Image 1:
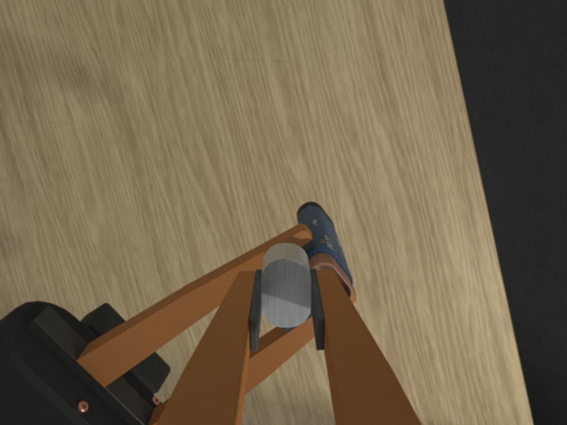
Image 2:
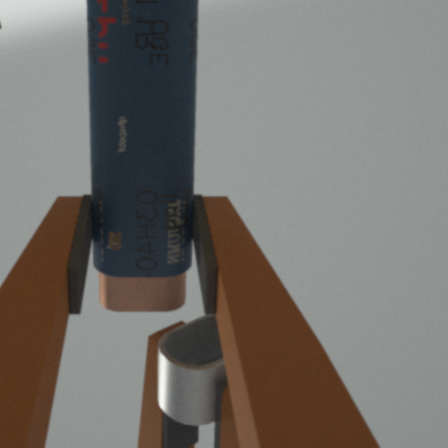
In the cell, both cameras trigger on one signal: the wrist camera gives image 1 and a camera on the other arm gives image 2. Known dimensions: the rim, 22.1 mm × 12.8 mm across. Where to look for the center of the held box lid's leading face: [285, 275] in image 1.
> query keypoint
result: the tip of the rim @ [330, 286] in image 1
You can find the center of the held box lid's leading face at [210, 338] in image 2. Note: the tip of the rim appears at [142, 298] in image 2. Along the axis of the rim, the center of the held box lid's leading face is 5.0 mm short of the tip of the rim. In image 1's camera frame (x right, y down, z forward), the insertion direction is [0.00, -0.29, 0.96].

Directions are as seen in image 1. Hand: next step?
Roll the held box lid 36.0° counterclockwise, as seen from its rear end. Shift the held box lid 16.9 mm right and 9.6 mm away from the camera. Then slide it straight on.
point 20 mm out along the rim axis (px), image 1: [336, 311]
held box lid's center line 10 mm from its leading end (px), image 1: [286, 286]
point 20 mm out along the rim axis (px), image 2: [142, 364]
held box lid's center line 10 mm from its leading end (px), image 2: [209, 373]
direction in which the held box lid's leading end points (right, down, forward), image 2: [0.00, -0.96, -0.29]
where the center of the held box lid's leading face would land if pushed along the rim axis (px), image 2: [211, 320]
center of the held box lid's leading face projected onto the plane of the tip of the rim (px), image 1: [285, 269]
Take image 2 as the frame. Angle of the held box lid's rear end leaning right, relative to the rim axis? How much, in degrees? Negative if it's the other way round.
0.0
